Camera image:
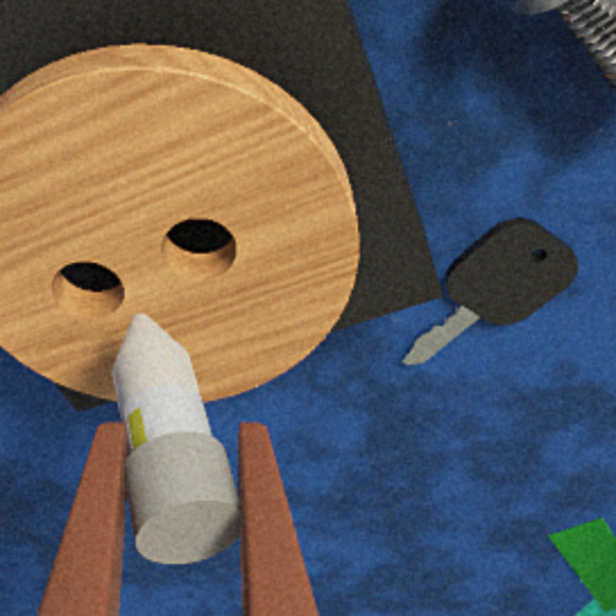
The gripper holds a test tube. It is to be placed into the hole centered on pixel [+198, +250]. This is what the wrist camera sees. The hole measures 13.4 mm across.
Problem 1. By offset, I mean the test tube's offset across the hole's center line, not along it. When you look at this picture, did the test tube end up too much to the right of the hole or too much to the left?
left
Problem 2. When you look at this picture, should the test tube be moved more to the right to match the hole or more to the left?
right
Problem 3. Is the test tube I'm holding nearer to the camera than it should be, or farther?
It's farther than it should be.
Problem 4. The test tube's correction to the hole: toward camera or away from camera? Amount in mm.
Toward camera, 6.9 mm.
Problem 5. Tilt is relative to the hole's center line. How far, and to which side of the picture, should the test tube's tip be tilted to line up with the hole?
13° to the right
